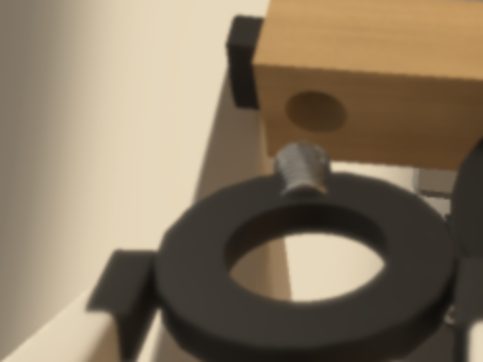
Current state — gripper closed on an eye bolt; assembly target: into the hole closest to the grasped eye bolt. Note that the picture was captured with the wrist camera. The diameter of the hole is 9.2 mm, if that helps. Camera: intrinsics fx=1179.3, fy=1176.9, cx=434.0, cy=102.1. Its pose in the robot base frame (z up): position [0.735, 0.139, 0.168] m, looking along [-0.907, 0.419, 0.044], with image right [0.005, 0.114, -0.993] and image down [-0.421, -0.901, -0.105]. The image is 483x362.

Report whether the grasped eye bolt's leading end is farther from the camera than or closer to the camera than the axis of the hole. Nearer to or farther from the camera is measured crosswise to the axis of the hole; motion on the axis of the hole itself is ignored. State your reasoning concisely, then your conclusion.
Tip at (302, 165), hole at (316, 112)
Gap along the axis ≈ 12.4 mm
Pushed straight in, it lands at (316, 97)
Its miss has a component of 14.3 px closer to the camera
Scale that way ≈ 4.52 px/mm
Offset = 14.3 / 4.52 = 3.2 mm
So: closer

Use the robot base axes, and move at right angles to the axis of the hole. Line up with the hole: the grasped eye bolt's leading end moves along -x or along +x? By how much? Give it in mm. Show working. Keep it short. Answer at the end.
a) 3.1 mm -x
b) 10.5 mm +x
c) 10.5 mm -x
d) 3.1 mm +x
Move right ≈ 0.4 mm, along [-0.17, -0.03, -0.99]
Move farther from the camera ≈ 3.2 mm, along [-0.94, -0.29, 0.17]
x: 0.4 × -0.17 + 3.2 × -0.94 = -3.1 mm
So: a

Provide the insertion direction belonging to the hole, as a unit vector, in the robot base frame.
[-0.29, 0.96, 0.02]

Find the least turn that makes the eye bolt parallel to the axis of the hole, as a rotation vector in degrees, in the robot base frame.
[-11, -3, -20]

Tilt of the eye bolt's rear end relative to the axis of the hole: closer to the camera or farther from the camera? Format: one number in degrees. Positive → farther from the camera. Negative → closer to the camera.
-21

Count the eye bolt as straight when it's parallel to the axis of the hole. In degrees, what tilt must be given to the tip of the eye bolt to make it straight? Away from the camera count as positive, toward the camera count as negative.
-21°

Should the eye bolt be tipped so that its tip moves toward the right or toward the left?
Its tip should move toward the right.

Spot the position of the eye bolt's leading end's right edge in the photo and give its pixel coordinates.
(329, 169)

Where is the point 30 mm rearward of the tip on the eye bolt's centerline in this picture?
(309, 305)

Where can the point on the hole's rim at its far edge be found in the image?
(312, 132)

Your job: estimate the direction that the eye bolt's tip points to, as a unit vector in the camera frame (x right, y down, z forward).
[-0.12, -0.48, 0.87]

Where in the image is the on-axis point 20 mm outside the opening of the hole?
(292, 224)

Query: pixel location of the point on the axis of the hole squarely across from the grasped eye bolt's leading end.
(302, 180)
